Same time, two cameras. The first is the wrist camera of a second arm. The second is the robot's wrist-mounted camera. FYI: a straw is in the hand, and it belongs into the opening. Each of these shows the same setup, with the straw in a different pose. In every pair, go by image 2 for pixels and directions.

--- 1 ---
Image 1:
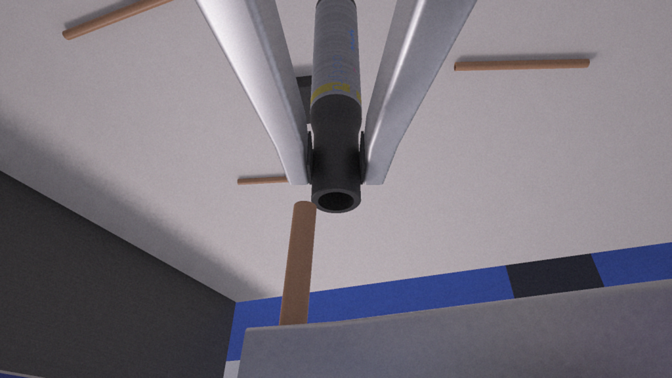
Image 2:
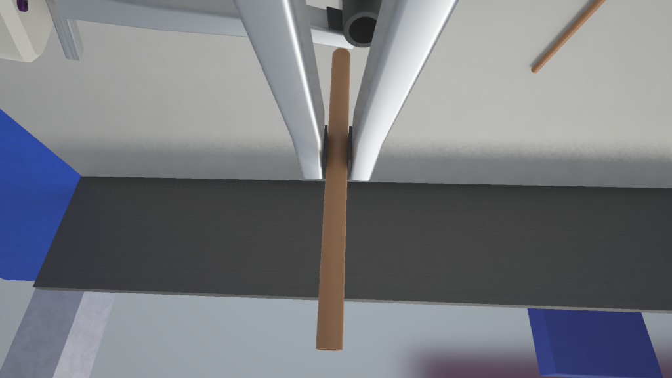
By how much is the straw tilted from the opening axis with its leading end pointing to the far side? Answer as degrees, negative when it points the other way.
-1

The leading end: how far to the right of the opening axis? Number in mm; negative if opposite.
-10.4

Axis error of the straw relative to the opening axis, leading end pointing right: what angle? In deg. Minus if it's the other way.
3

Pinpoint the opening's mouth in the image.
(364, 30)

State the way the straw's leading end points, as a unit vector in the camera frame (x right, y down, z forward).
[0.04, -0.90, 0.44]

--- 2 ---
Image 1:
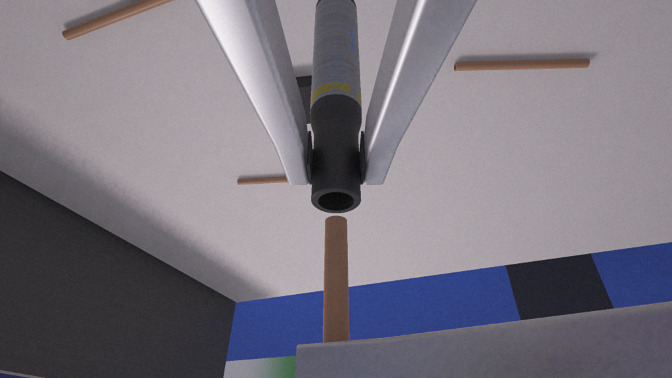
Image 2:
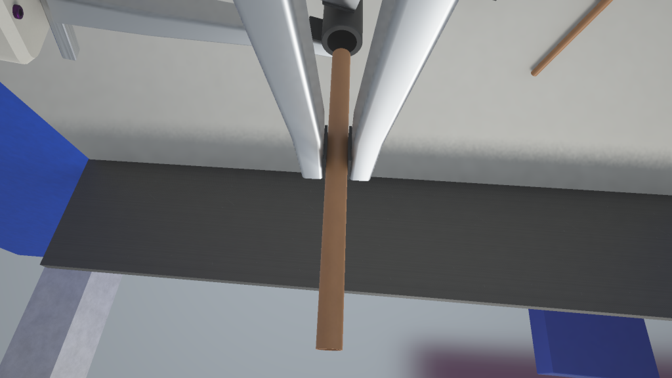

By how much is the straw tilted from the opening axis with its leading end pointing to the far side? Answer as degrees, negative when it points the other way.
0

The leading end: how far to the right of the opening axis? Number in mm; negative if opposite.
0.0

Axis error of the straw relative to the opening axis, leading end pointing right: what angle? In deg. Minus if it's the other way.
0

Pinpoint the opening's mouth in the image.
(341, 42)

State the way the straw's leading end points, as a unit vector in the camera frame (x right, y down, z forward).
[0.04, -0.90, 0.44]
